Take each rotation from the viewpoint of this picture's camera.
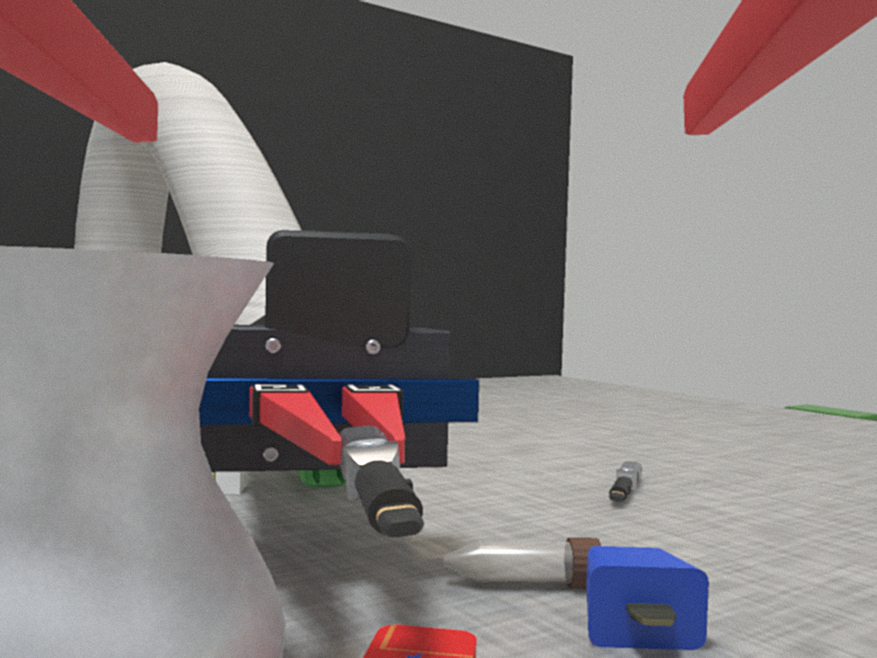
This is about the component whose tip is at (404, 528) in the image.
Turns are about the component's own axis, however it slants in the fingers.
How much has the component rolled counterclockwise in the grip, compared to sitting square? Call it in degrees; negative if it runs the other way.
+6
